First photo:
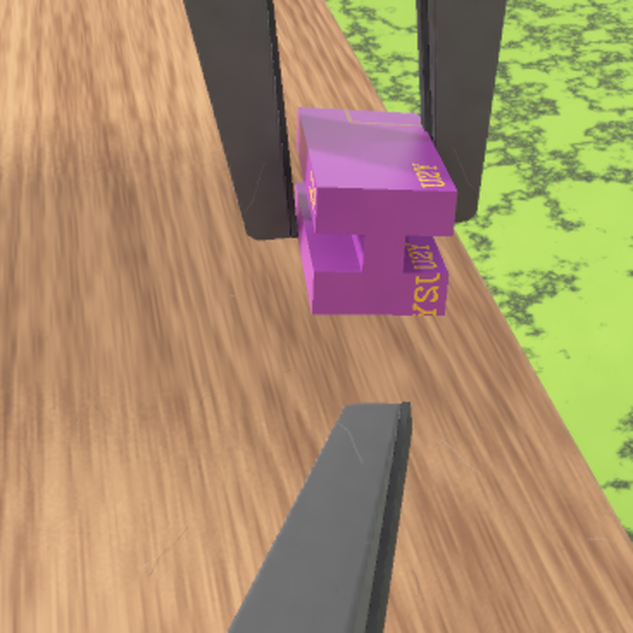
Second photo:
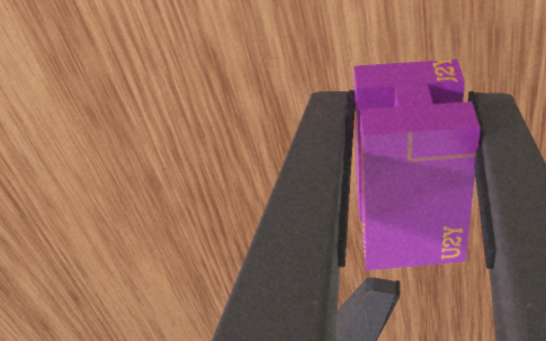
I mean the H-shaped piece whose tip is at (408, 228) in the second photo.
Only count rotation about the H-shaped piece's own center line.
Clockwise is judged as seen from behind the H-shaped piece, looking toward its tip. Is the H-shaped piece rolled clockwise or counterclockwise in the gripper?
counterclockwise

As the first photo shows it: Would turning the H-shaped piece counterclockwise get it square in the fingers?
yes

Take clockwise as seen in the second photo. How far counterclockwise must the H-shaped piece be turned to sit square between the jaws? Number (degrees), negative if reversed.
-7.2

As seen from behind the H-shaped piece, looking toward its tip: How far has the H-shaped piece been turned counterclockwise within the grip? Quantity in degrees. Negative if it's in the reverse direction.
+7.2
